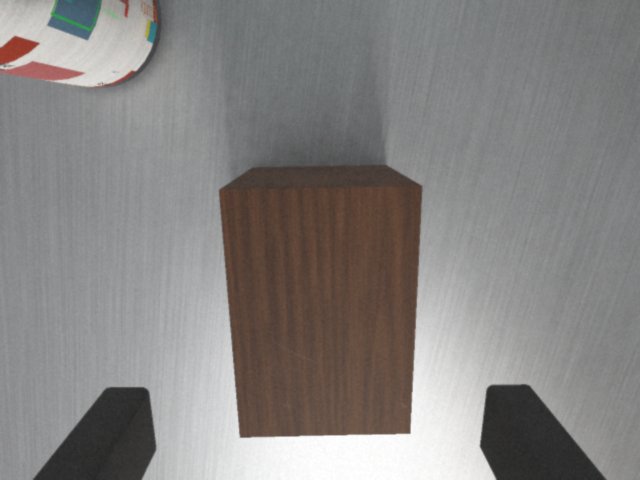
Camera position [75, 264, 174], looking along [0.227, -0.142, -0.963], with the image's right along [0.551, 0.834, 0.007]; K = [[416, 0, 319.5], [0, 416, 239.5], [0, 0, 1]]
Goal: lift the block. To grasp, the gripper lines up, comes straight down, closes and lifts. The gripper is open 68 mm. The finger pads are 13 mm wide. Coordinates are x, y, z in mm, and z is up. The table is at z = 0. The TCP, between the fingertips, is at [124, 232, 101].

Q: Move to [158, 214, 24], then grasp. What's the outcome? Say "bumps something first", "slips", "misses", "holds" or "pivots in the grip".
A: holds

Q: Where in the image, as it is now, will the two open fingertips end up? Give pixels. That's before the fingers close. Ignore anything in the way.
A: [244, 371] and [410, 370]

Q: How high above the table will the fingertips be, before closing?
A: 24 mm

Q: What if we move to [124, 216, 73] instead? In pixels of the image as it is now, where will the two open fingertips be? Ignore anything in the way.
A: [148, 377] and [393, 375]

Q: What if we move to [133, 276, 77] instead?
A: [349, 296] and [618, 294]
